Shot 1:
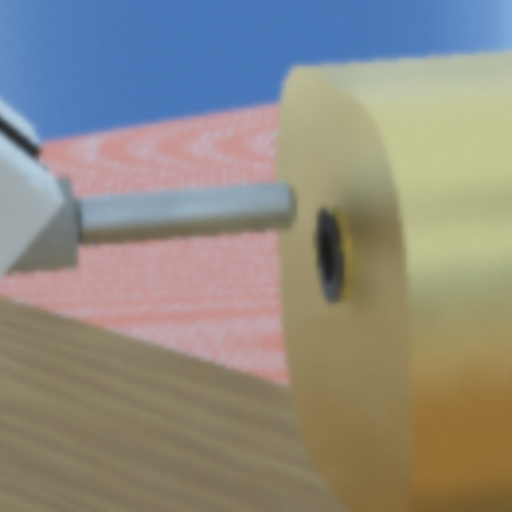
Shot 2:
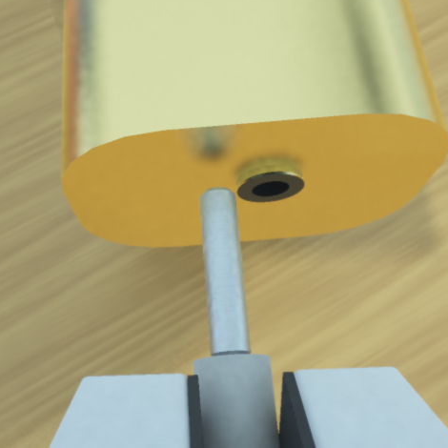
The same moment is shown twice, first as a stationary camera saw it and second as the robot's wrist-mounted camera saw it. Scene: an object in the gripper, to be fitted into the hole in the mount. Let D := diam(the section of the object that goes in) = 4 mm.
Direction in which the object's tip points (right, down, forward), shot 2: [-0.05, -0.91, 0.41]
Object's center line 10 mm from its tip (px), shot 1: [171, 214]
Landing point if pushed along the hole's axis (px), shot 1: [307, 203]
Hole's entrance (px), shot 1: [327, 256]
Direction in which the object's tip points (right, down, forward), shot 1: [0.99, -0.08, 0.14]
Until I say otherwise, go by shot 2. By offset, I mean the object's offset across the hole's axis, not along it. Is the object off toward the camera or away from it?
toward
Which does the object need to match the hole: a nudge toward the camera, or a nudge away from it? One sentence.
It needs a nudge away from the camera.
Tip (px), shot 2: [217, 192]
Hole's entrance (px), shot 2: [270, 188]
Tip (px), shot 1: [293, 204]
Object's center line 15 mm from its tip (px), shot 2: [228, 329]
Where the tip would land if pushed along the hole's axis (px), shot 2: [215, 182]
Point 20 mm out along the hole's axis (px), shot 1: [75, 277]
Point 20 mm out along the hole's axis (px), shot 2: [297, 367]
